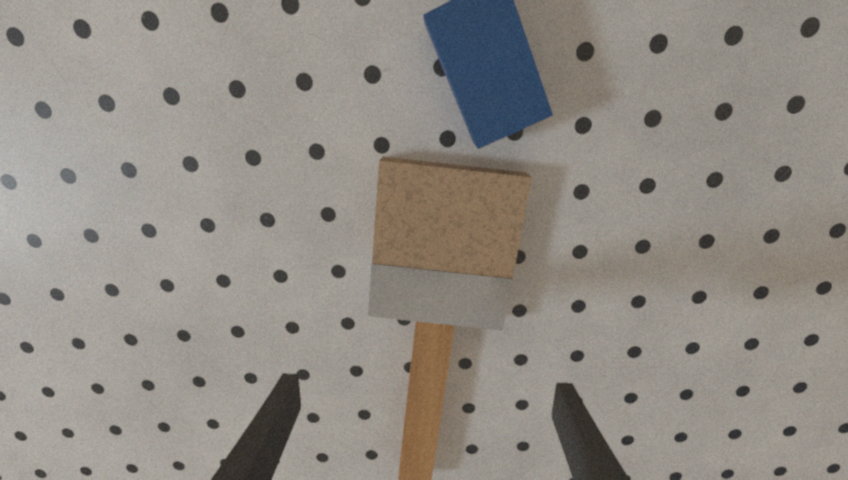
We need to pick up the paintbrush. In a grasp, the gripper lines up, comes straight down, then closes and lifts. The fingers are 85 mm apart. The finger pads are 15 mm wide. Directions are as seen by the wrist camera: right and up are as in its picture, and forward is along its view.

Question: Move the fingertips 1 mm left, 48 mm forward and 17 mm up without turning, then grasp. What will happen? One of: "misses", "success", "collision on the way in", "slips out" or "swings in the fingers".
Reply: misses

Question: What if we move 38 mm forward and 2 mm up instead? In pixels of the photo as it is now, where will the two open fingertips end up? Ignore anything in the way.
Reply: [326, 353] and [525, 360]

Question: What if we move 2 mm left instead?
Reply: [293, 389] and [546, 398]
